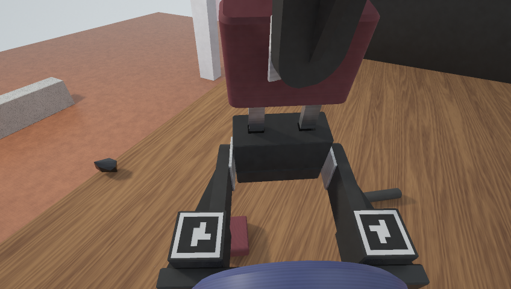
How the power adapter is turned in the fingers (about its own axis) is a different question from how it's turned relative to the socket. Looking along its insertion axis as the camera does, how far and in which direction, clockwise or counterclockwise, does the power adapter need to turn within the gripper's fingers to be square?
It needs to turn 16.1° counterclockwise in the fingers.
